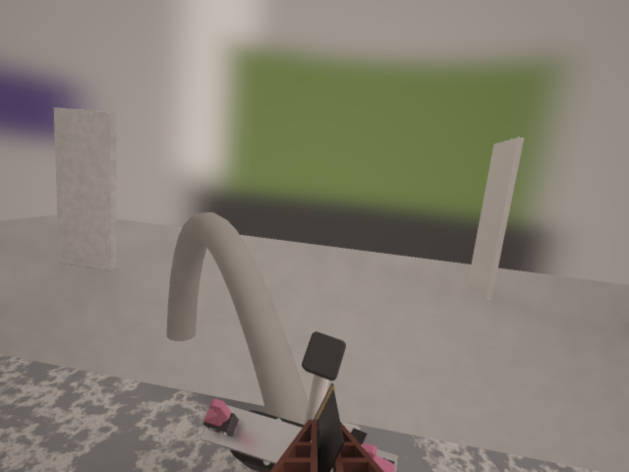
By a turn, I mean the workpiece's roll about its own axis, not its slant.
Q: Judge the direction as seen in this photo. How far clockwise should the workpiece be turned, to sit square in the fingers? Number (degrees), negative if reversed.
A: -28
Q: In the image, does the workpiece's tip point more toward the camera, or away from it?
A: Away
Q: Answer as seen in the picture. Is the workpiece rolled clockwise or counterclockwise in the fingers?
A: Clockwise
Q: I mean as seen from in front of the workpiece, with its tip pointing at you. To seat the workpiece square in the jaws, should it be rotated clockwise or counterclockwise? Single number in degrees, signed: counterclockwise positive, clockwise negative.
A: -28
